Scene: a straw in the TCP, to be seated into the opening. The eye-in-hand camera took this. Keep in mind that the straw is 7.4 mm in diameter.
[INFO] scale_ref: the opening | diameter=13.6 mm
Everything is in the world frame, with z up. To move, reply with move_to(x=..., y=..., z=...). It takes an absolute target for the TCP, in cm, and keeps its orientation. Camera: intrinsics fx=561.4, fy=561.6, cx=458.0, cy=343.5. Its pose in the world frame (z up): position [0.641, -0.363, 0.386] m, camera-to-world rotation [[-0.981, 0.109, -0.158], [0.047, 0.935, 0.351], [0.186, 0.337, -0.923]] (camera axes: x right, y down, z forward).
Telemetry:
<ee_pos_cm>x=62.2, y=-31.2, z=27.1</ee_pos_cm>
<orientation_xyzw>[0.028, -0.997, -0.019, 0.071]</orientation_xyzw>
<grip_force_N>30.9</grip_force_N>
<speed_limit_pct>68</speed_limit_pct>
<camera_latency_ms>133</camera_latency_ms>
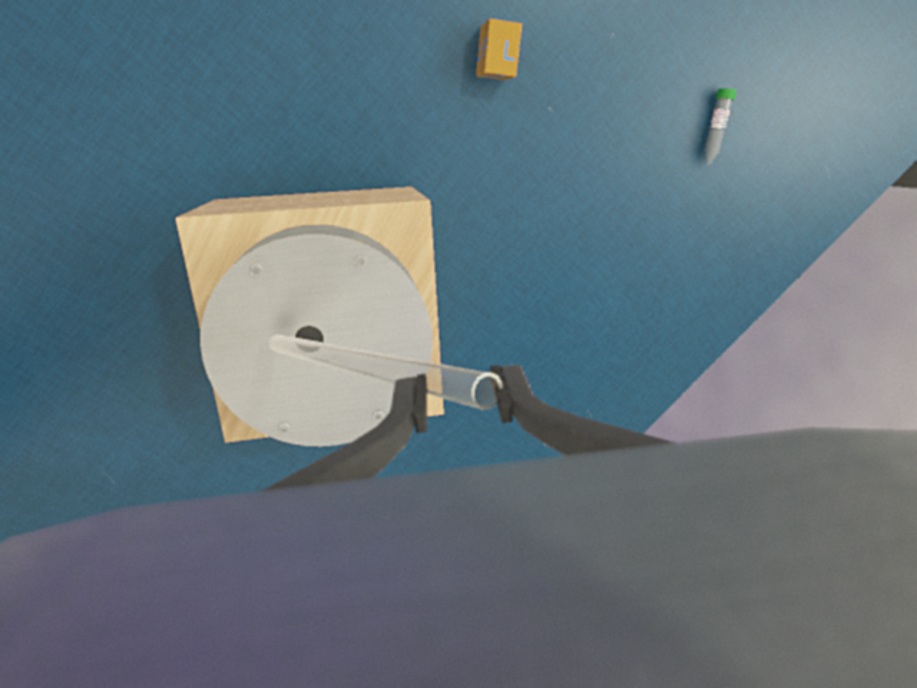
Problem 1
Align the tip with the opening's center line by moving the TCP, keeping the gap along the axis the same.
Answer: move_to(x=60.9, y=-30.8, z=27.1)
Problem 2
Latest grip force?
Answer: 30.9 N
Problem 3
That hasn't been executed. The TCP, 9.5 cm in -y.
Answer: move_to(x=62.2, y=-40.7, z=27.1)
